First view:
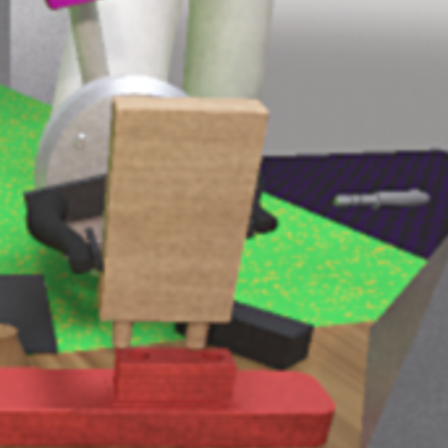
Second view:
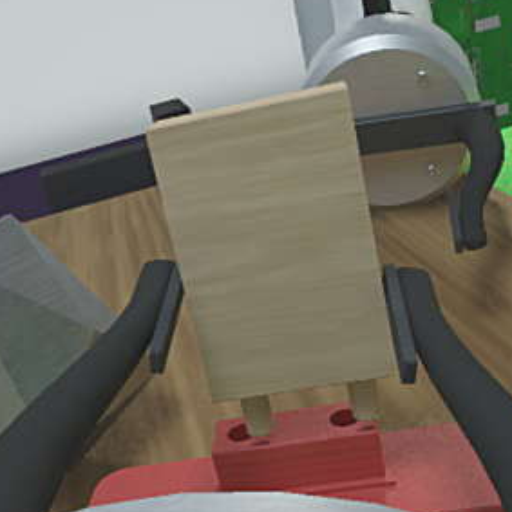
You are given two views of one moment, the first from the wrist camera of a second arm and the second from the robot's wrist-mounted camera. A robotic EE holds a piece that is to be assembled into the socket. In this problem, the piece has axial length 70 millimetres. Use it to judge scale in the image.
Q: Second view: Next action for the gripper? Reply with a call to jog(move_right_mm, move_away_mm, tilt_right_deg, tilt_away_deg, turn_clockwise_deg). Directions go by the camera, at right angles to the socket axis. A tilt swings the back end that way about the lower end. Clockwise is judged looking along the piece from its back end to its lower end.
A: jog(-4.7, 4.3, -1, -6, 0)
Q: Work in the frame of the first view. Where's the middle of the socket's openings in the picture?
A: [175, 356]
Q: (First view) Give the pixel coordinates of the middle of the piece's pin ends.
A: [158, 344]
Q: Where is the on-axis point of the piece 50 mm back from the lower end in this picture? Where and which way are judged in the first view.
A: [178, 183]
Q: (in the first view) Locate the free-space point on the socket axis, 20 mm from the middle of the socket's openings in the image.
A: [182, 294]
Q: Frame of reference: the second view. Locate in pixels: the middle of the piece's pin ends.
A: [314, 423]
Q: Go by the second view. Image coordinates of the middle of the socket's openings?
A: [292, 425]
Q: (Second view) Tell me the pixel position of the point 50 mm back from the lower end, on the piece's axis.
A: [267, 205]
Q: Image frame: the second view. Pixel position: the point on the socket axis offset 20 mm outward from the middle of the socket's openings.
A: [274, 348]
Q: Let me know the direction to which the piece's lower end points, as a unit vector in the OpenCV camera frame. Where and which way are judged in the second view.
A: [0.22, 0.94, 0.27]
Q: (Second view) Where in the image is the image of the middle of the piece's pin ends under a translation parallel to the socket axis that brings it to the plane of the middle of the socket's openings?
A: [315, 431]
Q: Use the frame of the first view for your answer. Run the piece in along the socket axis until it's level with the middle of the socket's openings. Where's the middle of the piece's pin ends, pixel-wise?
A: [157, 351]
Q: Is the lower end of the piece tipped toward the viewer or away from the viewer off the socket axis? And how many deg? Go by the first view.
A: away, 6 degrees
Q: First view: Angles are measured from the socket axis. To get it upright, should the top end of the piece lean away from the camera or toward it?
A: away
